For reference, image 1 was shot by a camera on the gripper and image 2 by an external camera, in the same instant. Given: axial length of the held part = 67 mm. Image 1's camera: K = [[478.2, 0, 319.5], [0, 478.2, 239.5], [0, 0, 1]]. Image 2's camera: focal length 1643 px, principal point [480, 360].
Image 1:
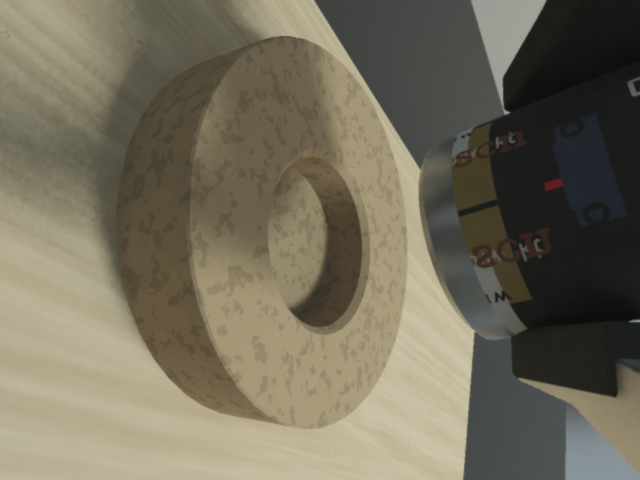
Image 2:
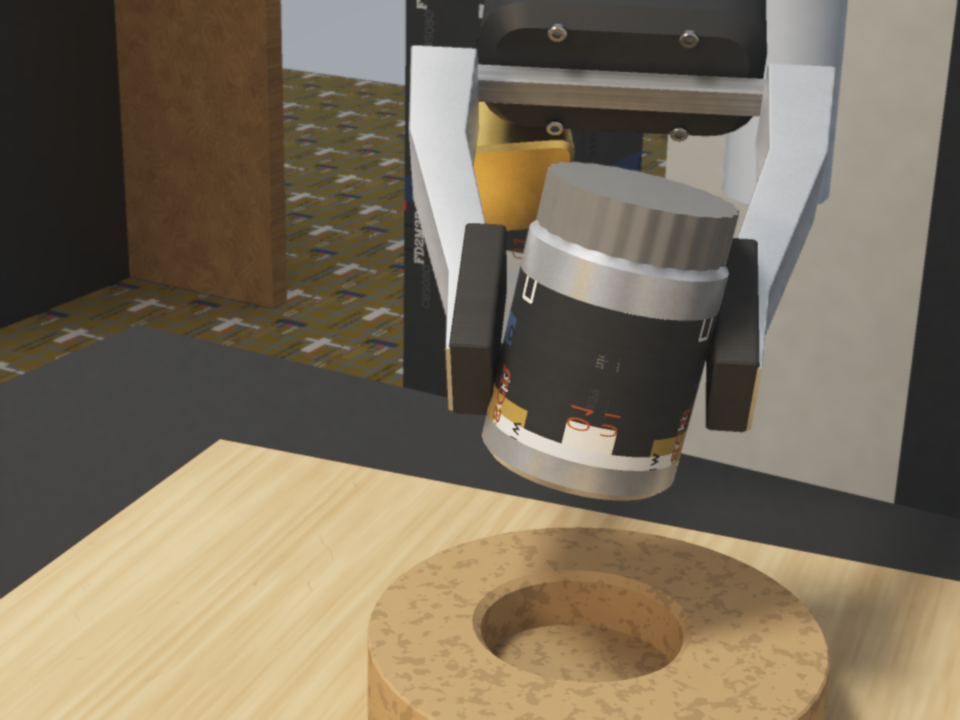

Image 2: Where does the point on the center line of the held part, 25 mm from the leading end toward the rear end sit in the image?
[600, 363]

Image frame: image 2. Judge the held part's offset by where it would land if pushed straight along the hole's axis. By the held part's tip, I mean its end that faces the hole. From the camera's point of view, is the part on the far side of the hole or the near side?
The far side

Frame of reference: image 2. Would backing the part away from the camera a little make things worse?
Yes

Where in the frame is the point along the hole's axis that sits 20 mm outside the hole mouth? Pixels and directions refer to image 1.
[391, 236]

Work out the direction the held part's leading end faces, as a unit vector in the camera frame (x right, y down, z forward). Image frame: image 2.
[-0.21, 0.93, 0.29]

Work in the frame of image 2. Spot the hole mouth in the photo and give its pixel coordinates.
[581, 622]

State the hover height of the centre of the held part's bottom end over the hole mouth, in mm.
40.2

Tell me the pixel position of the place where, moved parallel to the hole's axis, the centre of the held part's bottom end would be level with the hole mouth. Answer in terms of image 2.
[568, 612]

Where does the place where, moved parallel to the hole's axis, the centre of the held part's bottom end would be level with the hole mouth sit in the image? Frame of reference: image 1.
[317, 249]

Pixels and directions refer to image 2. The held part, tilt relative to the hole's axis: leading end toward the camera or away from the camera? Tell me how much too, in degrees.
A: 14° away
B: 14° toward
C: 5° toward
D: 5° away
C

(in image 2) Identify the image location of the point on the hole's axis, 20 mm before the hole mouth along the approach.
[585, 548]

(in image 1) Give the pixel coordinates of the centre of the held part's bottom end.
[462, 240]

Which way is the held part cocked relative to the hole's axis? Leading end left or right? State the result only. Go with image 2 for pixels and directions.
left

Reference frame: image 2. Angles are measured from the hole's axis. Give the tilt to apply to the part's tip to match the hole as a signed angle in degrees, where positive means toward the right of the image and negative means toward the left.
+10°

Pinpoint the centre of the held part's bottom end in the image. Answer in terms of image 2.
[575, 462]

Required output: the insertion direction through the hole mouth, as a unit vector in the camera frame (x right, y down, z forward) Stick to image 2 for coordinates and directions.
[-0.02, 0.93, 0.36]

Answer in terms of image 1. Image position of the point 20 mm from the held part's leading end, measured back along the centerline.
[553, 215]

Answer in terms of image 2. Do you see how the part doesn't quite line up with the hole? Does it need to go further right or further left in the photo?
It needs to go further right.

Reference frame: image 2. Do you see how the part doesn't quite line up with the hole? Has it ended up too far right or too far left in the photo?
It's ended up too far left.

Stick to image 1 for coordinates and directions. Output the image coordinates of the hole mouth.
[327, 240]
